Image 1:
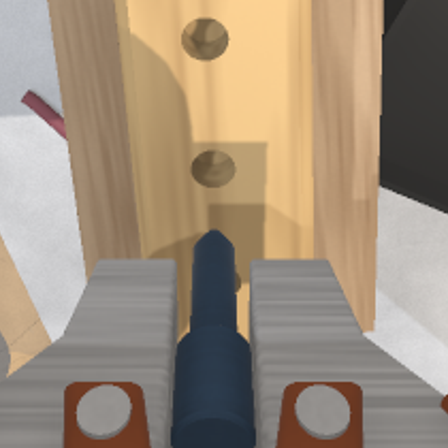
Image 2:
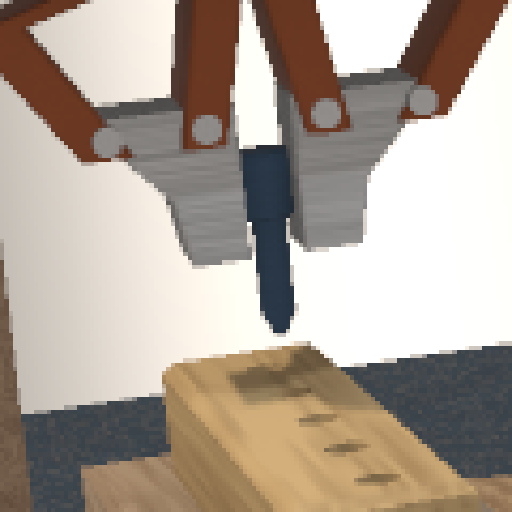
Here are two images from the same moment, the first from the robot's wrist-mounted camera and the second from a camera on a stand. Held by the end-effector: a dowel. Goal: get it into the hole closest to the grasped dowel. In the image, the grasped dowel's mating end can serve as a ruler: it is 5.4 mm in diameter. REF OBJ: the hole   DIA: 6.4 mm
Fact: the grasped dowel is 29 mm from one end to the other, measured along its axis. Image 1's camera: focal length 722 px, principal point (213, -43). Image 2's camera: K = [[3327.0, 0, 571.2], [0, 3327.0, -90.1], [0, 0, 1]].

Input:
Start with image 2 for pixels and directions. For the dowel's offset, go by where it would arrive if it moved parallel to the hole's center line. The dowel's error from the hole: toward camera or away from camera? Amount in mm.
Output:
Away from camera, 4.1 mm.
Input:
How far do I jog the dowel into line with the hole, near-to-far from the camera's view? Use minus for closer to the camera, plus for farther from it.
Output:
-4.1 mm
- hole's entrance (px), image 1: (213, 169)
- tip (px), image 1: (213, 234)
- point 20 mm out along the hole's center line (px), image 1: (213, 273)
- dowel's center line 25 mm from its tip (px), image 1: (213, 405)
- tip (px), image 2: (281, 333)
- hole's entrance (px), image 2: (291, 392)
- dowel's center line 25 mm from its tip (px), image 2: (264, 175)
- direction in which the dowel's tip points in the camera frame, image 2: [0.10, 0.99, 0.08]
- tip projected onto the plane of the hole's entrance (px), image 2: (287, 387)
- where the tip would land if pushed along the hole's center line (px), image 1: (213, 193)
